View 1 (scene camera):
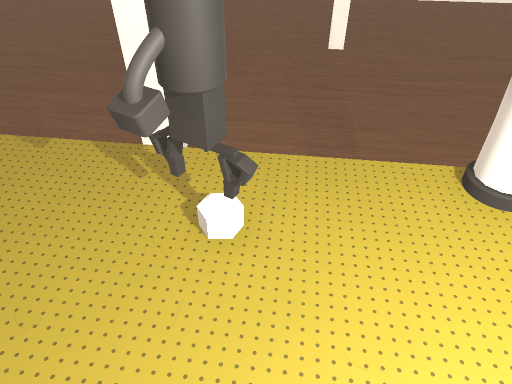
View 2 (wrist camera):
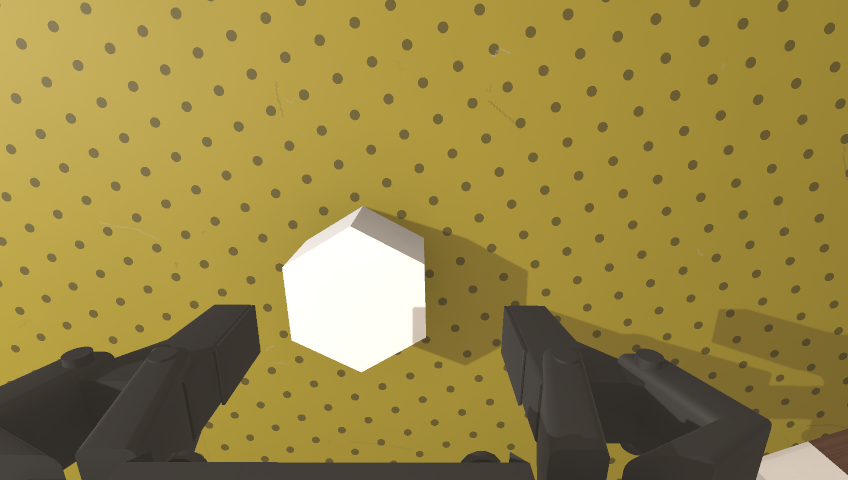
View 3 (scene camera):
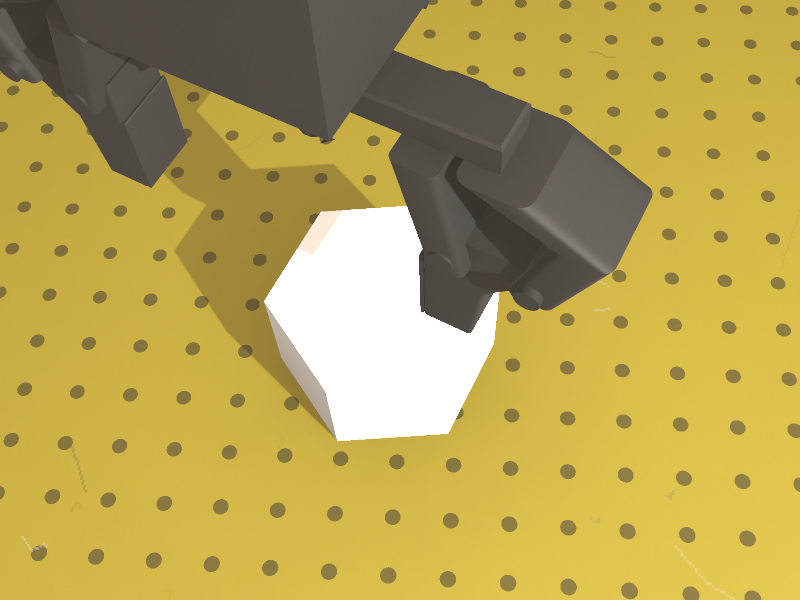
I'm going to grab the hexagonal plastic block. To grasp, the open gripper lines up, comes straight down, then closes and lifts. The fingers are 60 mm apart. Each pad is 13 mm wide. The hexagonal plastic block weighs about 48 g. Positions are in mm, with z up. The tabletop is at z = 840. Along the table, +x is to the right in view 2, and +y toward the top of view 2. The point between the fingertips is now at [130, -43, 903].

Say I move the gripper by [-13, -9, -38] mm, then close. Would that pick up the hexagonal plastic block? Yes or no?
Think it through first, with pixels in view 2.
Open fingertips: [264, 298] and [442, 299]
Their height above the table: 26 mm
Way in: clear.
The fingers overlap it by 4 mm from their tips.
Width at the pads: 45 mm
Once gripped, the pads press on it head-on.
Weight: about 48 g
Center of mass: [362, 285], 1 mm horizontally from the middle of where it's gripped
The pads can hold that.
Answer: Yes
